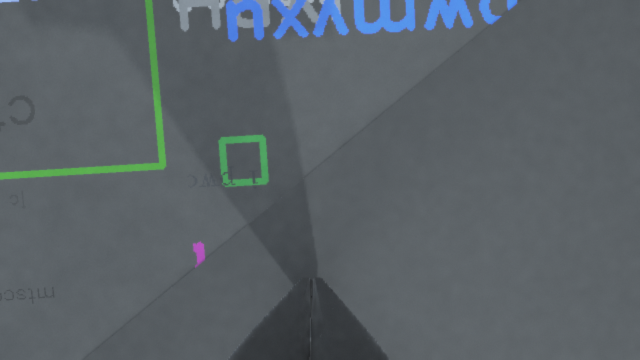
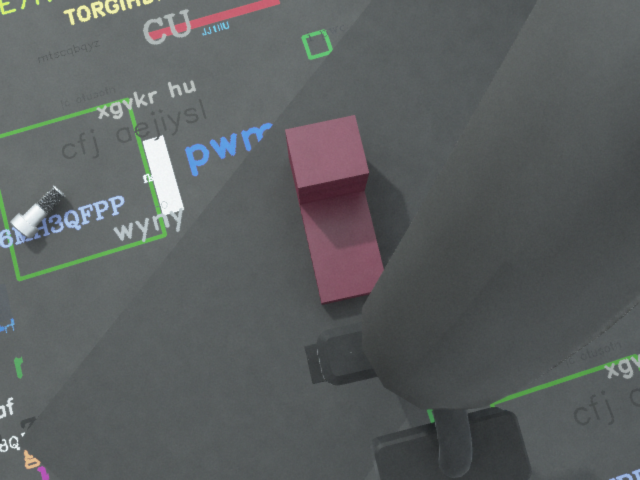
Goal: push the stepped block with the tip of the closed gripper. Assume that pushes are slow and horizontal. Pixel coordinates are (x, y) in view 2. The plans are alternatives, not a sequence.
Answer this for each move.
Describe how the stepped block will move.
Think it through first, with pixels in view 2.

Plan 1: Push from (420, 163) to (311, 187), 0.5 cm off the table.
Center of mass: (331, 189)
Looking along the push, its line passes 1.0 cm right of the center of mass.
Pushing on the right turns it counterclockwise.
Answer: It slides, and turns counterclockwise by about 35° (seen from above).

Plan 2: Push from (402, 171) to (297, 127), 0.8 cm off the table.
Center of mass: (331, 189)
Looking along the push, its line passes 3.8 cm right of the center of mass.
Pushing on the right turns it counterclockwise.
Answer: It slides, and turns counterclockwise by about 40° (seen from above).

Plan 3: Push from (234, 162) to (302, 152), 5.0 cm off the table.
Center of mass: (331, 189)
Looking along the push, its line passes 2.2 cm left of the center of mass.
Pushing on the left turns it clockwise.
Answer: It slides, and turns clockwise by about 10° (seen from above).

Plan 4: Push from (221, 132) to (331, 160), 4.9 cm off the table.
Center of mass: (331, 189)
Looking along the push, its line passes 1.3 cm left of the center of mass.
Pushing on the left turns it clockwise.
Answer: It slides, and turns clockwise by about 20° (seen from above).

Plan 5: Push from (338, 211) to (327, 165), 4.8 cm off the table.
Center of mass: (331, 189)
Looking along the push, its line passes 0.1 cm left of the center of mass.
That leaves almost no lever to turn it.
Answer: It slides along with almost no turn.
